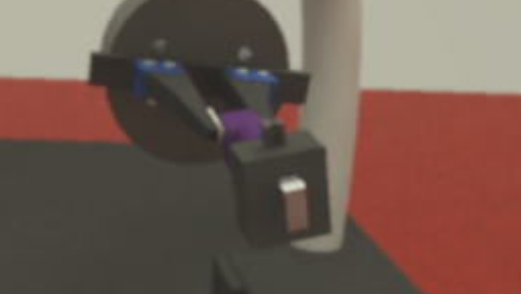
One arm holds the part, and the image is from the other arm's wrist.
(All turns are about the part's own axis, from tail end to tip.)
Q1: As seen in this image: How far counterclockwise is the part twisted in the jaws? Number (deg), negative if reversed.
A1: 16.4
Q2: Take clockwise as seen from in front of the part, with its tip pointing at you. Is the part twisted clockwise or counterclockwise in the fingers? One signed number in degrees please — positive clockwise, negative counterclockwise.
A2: -16.4
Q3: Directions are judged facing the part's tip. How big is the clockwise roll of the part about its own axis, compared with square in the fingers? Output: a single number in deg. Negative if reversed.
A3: -16.4
